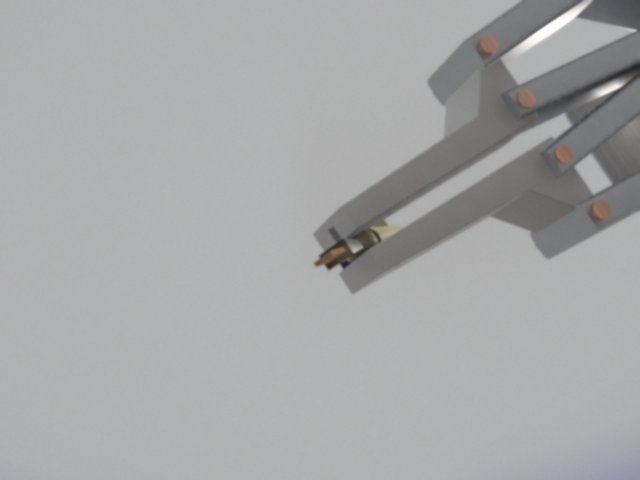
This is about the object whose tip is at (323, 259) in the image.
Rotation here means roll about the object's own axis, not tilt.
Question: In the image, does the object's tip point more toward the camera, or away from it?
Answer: toward
